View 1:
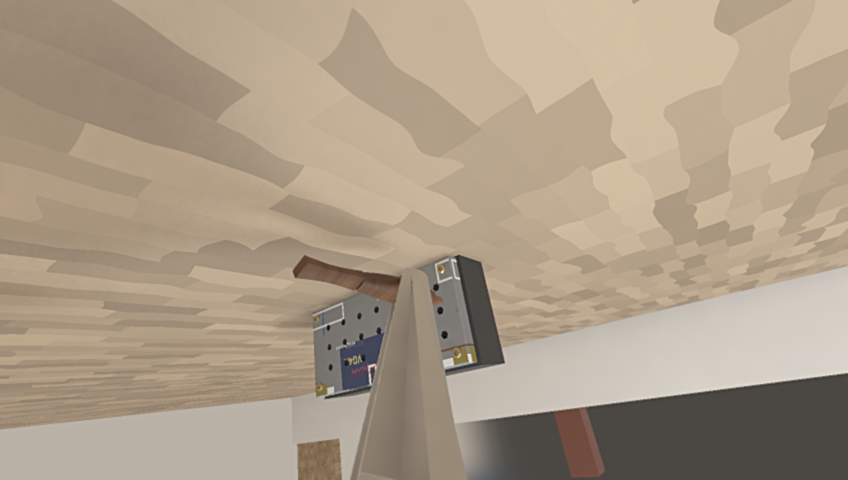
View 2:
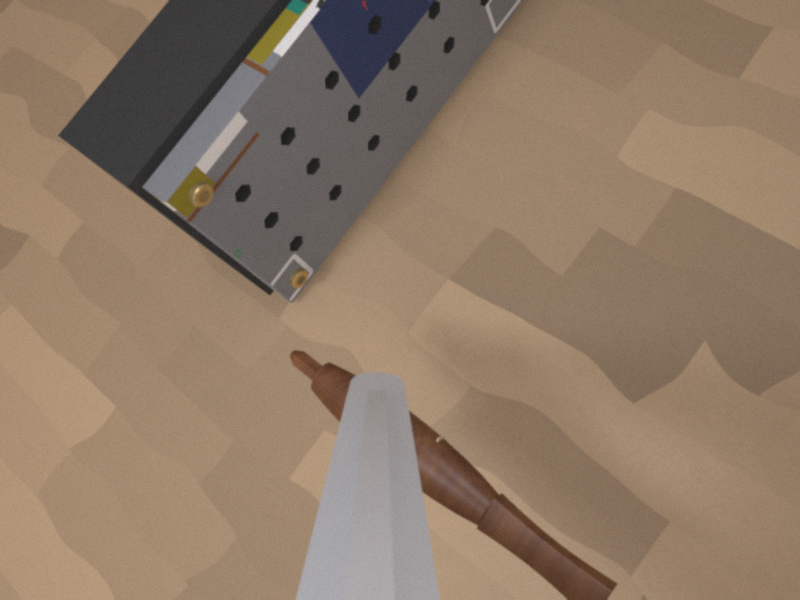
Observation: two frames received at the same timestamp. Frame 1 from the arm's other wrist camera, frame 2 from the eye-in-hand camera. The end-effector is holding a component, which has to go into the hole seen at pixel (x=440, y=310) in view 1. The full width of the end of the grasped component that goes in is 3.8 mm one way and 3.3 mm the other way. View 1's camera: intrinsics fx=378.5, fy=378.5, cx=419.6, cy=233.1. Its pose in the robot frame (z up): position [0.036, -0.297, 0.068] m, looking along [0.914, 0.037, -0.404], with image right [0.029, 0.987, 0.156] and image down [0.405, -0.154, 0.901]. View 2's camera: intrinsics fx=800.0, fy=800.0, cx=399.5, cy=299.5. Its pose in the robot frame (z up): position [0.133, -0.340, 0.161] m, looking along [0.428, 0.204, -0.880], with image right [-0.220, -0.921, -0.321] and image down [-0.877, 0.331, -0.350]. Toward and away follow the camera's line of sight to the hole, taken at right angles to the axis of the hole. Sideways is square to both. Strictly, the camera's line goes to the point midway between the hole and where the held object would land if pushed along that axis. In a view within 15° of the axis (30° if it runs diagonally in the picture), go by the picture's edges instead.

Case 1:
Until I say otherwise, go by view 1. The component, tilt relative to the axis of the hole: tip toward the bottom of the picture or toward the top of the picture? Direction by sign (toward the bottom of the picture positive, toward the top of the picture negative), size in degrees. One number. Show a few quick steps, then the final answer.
Tip at (441, 301)
50 mm back along its center line: (351, 279)
If it were straight, that would be at (350, 286)
The difference has a component of 7.6 px toward the top of the picture
At about 3.15 px/mm, that's 7.6 / 3.15 = 2.4 mm
Its back end leans asin(2.4 / 50) = 3° that way, so its tip points toward the bottom of the picture
=> 3
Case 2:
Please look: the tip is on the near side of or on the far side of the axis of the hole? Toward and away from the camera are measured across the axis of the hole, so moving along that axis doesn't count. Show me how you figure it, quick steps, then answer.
View 1: tip at (441, 301), hole at (440, 310)
View 2: tip at (292, 353), hole at (271, 220)
Let g be the gap along the axis, d the offset away from view 1's camera, and s the offset downward in view 1
s ≈ -4.2 mm
In view 1 it looks 0.0 mm out along the axis: 0.59 g + 0.81 d + 0.01 s = 0.0
In view 2 it looks 18.7 mm across the axis (down is positive): -0.88 d - 0.47 s = 18.7
Solving: g = 26.2 mm, d = -19.0 mm
=> near side
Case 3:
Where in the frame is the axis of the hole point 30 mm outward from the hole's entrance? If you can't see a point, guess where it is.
(400, 305)
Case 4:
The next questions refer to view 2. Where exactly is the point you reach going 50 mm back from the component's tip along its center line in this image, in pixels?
(503, 521)
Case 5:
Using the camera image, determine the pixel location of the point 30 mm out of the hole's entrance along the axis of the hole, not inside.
(374, 289)
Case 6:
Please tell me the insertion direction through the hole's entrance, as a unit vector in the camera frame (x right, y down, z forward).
[-0.74, -0.49, 0.46]
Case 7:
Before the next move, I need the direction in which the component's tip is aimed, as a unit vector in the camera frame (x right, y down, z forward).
[-0.74, -0.52, 0.42]
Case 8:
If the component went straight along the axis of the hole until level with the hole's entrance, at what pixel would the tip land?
(207, 287)
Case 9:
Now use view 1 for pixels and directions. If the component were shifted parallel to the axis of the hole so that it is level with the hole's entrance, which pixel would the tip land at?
(473, 306)
